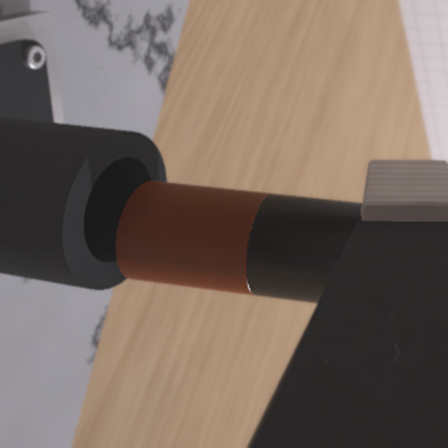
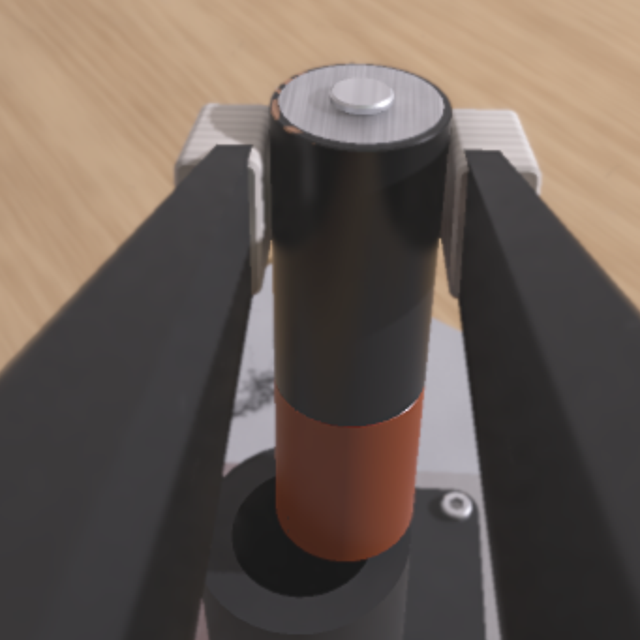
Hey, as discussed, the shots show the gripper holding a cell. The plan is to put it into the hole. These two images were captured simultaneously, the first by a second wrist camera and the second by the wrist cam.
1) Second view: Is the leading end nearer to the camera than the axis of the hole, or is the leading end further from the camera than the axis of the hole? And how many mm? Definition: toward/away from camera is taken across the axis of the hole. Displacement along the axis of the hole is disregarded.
Further, 2.8 mm
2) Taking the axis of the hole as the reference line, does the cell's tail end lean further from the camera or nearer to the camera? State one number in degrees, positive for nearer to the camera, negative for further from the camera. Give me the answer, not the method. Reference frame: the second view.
-4
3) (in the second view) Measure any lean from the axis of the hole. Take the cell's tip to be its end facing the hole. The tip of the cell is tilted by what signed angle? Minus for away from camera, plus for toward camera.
+4°
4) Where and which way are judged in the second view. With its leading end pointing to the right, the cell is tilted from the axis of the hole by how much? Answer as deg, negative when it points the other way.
-1
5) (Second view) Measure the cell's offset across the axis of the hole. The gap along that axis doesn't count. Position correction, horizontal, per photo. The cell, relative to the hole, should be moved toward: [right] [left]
Left
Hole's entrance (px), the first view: (120, 209)
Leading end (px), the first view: (143, 229)
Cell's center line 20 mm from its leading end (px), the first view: (230, 239)
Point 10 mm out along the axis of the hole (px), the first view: (162, 215)
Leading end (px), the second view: (344, 503)
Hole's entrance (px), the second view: (303, 530)
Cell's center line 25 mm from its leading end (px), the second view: (349, 386)
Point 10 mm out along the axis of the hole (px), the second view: (302, 490)
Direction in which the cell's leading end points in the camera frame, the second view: [-0.04, 0.84, 0.55]
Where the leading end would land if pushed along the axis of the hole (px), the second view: (344, 512)
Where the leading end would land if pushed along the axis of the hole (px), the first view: (133, 227)
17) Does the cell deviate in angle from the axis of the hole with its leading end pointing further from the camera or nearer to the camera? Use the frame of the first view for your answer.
Nearer
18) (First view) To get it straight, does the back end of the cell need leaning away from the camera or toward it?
Toward the camera
